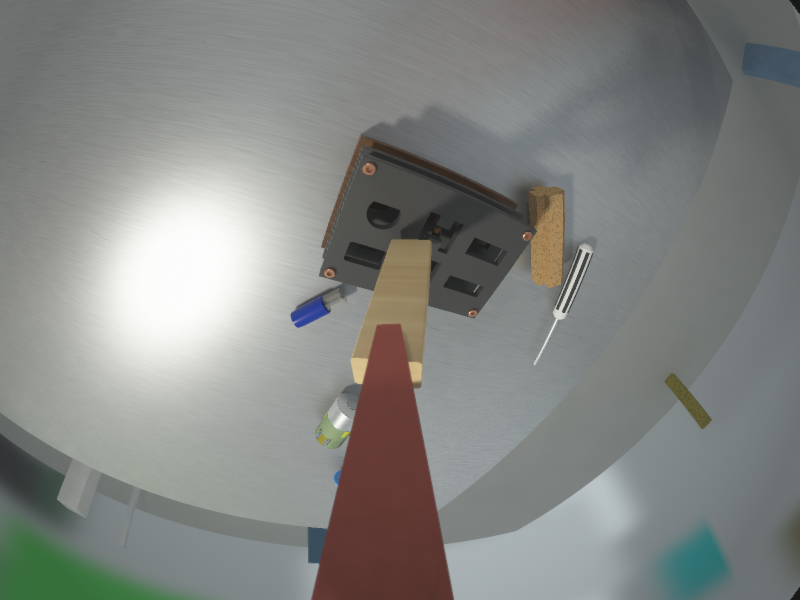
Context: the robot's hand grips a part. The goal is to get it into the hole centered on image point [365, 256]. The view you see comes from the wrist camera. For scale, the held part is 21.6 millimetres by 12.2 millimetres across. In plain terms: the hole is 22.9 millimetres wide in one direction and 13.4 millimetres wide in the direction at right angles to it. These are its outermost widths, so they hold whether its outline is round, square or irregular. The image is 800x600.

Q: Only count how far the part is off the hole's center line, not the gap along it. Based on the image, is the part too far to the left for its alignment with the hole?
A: No
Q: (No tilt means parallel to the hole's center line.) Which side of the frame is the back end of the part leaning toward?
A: Left
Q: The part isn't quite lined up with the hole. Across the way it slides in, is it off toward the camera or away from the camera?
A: toward
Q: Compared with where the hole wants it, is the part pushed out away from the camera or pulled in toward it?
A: Pulled in
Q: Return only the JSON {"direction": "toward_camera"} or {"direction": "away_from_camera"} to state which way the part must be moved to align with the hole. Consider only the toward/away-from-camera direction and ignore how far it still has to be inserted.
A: {"direction": "away_from_camera"}
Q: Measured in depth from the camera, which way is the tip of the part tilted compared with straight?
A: Away from the camera
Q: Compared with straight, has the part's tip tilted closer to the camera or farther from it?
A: Farther from the camera.
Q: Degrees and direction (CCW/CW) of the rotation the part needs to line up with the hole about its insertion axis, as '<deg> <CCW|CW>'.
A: 26 CW
